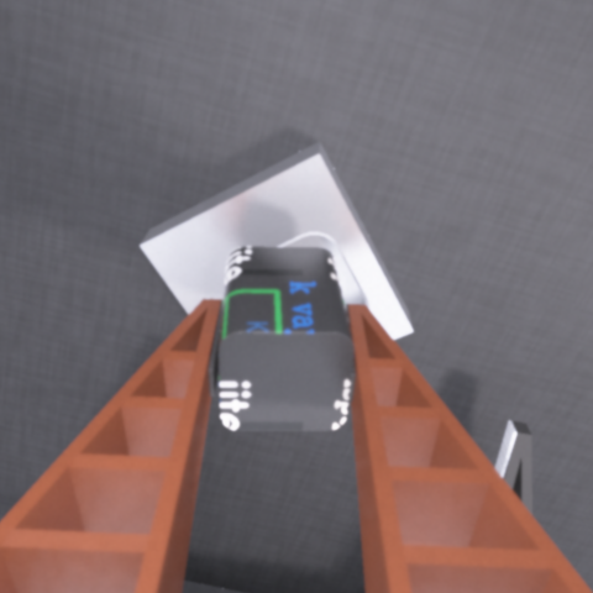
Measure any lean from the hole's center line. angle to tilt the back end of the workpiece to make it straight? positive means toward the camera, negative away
+3°
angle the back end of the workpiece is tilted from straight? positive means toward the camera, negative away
-3°
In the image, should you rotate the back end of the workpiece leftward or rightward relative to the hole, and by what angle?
Leftward, 6°
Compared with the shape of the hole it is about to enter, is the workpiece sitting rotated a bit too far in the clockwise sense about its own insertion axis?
Yes
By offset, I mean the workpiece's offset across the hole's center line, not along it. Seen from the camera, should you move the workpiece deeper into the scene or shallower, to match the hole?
Deeper
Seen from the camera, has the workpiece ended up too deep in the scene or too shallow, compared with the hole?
Too shallow
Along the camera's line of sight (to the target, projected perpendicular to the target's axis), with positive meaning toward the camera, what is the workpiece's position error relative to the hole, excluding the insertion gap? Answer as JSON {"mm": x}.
{"mm": 8.1}
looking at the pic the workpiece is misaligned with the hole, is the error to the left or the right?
to the left
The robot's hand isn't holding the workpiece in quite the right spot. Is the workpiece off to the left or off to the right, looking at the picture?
It's off to the left.
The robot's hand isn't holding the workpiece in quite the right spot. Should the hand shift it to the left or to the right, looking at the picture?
It should shift it to the right.
